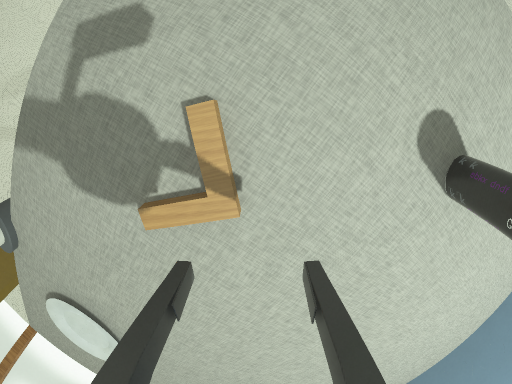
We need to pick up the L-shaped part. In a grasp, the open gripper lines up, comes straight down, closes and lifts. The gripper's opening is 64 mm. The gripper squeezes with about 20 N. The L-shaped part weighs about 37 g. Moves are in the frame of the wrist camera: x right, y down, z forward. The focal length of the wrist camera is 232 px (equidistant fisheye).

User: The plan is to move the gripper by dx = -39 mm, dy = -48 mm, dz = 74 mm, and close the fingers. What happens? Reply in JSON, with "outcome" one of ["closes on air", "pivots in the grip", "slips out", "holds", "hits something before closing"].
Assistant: {"outcome": "holds"}
